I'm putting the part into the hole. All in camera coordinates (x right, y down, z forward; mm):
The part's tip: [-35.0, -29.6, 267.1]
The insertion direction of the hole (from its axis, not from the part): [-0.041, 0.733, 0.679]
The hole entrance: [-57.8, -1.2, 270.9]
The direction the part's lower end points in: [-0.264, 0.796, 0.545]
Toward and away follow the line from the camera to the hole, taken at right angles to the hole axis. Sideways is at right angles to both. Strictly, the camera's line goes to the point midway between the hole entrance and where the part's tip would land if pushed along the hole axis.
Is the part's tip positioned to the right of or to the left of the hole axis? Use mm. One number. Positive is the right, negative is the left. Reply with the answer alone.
+25
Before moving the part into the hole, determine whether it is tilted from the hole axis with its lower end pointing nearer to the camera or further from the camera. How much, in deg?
6 deg nearer
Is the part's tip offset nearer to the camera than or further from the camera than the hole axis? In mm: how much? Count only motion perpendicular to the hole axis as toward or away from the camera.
12 mm further
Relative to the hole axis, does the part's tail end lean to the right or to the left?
right
